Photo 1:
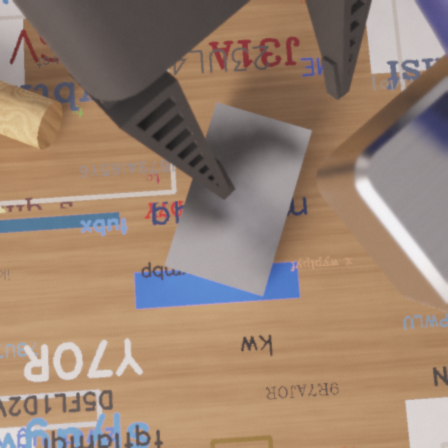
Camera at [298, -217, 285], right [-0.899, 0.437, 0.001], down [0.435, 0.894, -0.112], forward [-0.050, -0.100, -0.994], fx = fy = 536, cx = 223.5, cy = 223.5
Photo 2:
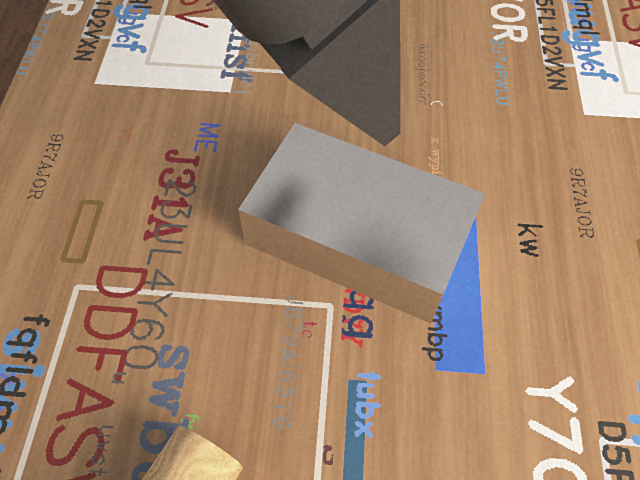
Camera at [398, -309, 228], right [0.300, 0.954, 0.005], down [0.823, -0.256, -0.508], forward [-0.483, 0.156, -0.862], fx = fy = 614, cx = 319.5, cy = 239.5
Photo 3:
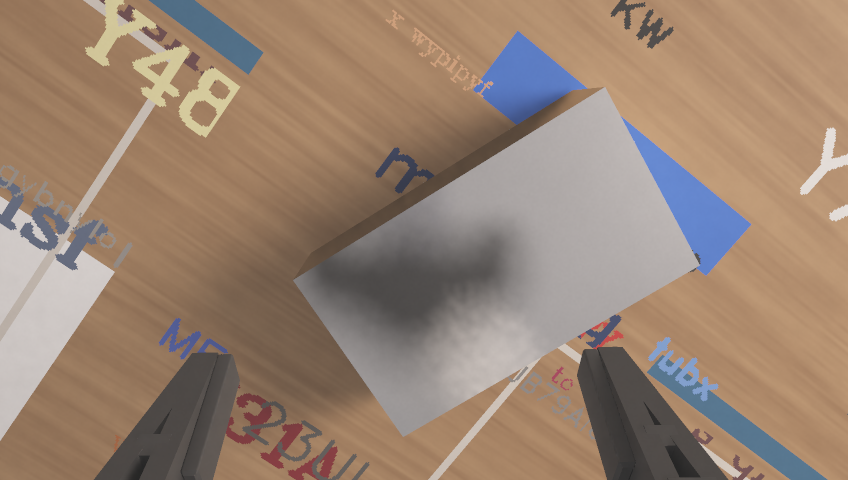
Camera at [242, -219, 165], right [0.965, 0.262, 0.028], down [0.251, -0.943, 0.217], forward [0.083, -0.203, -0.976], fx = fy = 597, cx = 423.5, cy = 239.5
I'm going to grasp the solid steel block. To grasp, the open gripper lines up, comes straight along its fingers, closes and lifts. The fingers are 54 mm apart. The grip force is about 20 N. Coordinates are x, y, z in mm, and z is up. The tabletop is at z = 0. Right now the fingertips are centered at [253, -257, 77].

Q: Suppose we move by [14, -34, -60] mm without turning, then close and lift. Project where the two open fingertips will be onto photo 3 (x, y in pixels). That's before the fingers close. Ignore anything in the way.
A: [326, 396] and [526, 393]

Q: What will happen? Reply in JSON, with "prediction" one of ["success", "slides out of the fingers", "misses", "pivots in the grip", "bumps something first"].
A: {"prediction": "slides out of the fingers"}

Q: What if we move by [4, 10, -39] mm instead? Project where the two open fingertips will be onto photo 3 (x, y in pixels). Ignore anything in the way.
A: [314, 250] and [559, 248]

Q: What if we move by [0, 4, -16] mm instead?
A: [266, 307] and [561, 303]
